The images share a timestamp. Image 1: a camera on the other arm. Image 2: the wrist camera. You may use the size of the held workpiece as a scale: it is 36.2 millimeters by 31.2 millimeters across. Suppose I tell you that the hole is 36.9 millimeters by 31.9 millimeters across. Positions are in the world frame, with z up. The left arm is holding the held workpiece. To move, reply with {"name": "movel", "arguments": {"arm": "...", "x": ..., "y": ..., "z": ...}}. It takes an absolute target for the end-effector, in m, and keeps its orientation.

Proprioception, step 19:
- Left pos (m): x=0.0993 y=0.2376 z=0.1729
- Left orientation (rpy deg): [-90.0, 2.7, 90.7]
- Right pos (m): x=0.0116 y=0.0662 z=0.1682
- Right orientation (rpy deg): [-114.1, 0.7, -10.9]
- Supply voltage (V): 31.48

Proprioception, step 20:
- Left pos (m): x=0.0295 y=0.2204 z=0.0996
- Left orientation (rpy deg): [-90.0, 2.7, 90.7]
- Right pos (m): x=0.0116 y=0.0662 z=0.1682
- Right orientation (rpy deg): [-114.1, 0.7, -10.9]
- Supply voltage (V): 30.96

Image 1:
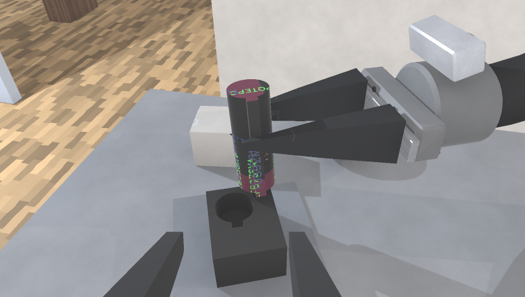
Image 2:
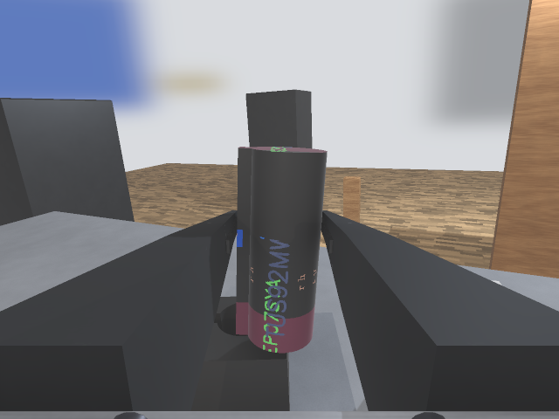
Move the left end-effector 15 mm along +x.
{"name": "movel", "arguments": {"arm": "left", "x": 0.0445, "y": 0.2204, "z": 0.0996}}
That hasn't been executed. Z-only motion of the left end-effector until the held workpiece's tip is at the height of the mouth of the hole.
{"name": "movel", "arguments": {"arm": "left", "x": 0.0295, "y": 0.2204, "z": 0.0926}}
